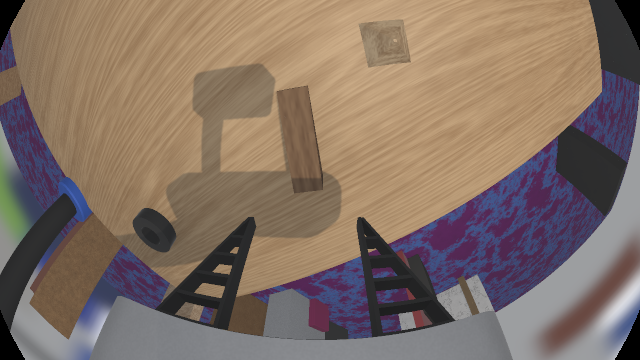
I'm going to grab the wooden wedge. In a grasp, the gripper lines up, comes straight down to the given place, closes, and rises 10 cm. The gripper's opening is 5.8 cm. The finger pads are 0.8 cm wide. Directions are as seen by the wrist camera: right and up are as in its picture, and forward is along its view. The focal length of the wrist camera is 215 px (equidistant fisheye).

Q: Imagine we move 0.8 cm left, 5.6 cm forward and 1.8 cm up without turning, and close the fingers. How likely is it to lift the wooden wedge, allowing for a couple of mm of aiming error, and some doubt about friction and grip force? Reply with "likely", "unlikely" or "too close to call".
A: too close to call

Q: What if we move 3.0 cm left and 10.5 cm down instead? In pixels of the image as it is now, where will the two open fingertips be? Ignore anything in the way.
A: [230, 349] and [306, 358]

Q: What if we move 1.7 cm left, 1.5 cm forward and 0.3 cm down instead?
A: [237, 221] and [325, 222]

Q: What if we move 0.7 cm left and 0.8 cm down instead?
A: [245, 234] and [344, 236]
